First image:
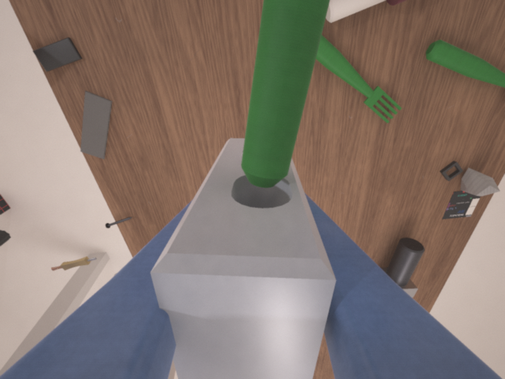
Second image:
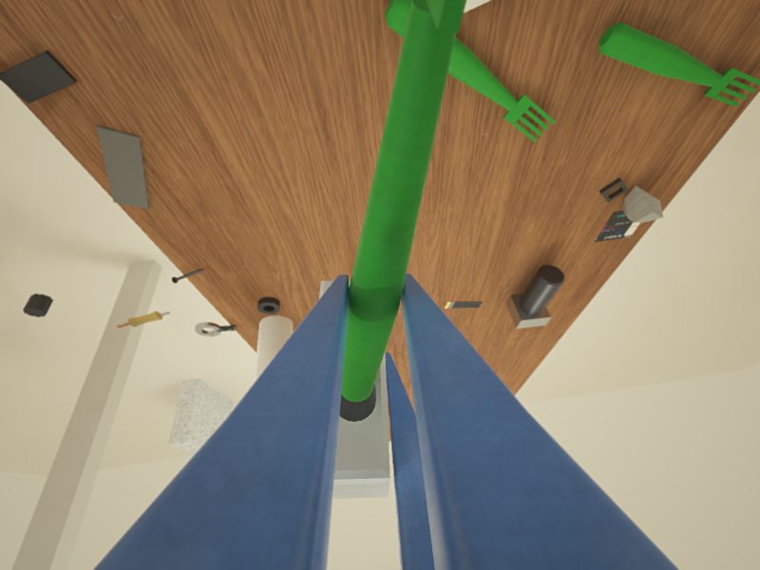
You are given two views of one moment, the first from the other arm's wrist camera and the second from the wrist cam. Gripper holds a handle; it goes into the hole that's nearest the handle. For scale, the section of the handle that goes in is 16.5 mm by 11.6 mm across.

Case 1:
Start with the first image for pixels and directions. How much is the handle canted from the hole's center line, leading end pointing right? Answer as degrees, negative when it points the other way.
-8.2
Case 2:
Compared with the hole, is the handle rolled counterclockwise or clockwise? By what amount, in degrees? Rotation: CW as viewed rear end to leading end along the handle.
Clockwise, 0.3°
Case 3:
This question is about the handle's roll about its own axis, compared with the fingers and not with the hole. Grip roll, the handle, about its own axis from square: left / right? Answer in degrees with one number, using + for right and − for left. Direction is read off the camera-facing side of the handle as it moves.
-0.3
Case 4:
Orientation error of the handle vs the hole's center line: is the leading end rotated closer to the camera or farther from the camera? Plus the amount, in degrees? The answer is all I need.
Farther, 0.7°
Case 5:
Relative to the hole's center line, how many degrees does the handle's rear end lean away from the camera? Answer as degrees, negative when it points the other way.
-0.7
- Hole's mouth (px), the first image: (261, 188)
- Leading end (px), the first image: (261, 179)
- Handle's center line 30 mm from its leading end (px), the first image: (287, 44)
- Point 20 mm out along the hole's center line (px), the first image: (264, 102)
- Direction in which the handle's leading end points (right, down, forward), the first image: [-0.15, 0.88, 0.45]
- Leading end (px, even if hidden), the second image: (355, 382)
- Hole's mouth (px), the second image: (355, 393)
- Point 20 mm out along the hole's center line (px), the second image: (351, 367)
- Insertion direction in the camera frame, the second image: [0.00, 0.63, 0.78]
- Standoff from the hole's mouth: 1.0 mm
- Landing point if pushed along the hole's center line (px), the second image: (355, 384)
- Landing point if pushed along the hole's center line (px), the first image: (261, 182)
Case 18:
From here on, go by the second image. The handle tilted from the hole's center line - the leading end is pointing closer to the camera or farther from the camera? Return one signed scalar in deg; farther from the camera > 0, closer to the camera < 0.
2.0
